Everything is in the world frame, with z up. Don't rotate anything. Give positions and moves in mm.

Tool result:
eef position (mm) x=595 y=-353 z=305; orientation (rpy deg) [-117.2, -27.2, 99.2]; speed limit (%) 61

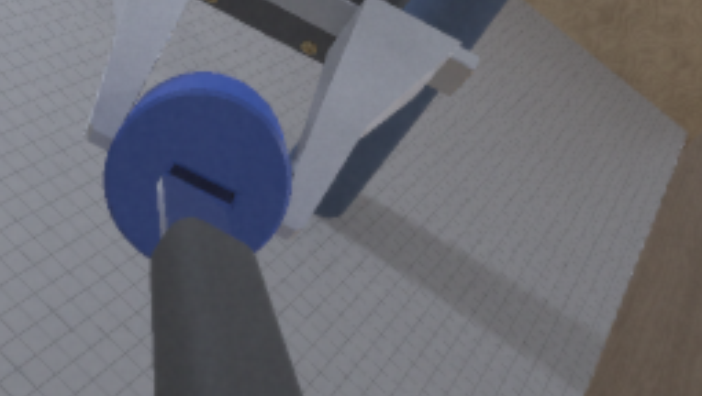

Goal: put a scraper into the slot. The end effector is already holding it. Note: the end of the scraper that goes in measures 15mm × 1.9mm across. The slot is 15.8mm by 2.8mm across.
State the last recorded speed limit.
61%
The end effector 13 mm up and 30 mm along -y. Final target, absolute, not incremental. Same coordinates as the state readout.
x=595 y=-383 z=318
